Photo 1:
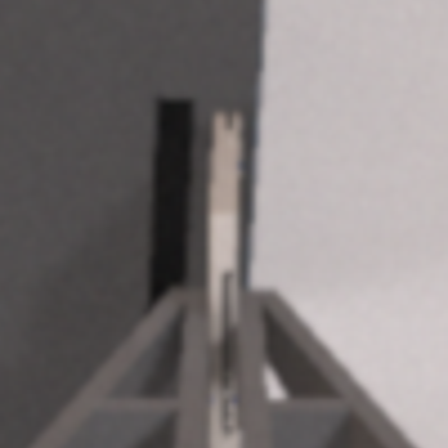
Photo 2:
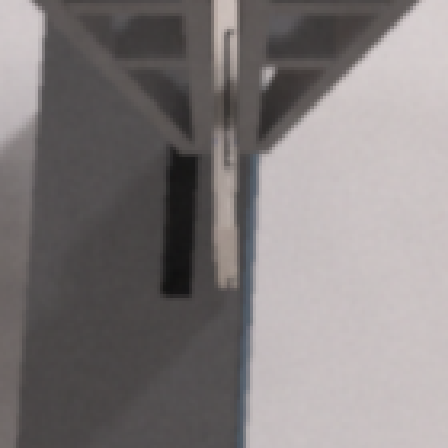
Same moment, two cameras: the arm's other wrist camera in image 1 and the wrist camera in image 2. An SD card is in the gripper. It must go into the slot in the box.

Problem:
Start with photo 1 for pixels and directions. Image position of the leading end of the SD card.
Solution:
(227, 236)
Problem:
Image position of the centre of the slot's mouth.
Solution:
(169, 226)
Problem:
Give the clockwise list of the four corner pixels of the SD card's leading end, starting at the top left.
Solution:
(216, 113), (238, 113), (238, 354), (216, 354)
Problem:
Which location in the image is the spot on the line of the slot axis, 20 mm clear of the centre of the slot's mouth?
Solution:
(162, 305)
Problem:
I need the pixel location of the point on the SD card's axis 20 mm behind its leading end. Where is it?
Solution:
(224, 307)
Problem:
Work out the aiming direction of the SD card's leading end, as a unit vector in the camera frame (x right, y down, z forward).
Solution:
[0.01, -0.23, 0.97]
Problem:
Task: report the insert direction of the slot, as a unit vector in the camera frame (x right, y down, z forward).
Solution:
[0.00, -0.28, 0.96]
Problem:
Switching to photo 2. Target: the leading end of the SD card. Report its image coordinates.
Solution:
(228, 188)
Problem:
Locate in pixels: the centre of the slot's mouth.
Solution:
(181, 190)
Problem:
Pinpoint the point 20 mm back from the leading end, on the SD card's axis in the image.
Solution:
(226, 140)
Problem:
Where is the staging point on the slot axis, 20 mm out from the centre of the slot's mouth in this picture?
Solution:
(175, 151)
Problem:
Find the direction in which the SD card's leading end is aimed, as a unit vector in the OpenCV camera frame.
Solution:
[0.01, 0.13, 0.99]
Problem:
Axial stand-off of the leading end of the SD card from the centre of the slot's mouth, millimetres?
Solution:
2.2 mm
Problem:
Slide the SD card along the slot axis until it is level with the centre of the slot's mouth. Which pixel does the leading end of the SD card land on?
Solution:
(228, 192)
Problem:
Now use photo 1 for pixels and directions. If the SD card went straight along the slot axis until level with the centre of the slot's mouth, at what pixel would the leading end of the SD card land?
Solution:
(227, 228)
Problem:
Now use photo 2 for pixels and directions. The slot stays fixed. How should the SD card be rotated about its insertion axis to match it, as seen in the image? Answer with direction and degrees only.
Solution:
clockwise 3 degrees
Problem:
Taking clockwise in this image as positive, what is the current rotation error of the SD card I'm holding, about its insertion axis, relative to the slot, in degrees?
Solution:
-3°
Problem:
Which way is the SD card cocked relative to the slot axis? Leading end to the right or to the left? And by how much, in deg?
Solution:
1° right
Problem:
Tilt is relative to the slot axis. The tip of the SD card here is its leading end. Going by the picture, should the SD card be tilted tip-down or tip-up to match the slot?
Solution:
tip-up
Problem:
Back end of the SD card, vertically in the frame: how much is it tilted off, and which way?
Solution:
3°, up
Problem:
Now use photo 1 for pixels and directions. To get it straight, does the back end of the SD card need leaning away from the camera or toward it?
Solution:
Away from the camera
